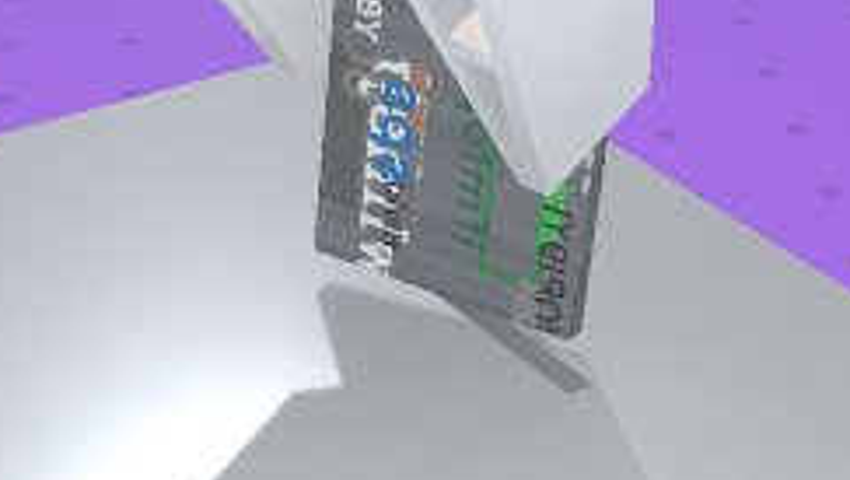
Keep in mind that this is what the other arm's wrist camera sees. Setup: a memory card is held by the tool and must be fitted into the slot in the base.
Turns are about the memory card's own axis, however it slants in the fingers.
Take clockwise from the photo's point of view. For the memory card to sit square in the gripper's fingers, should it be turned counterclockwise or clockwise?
clockwise
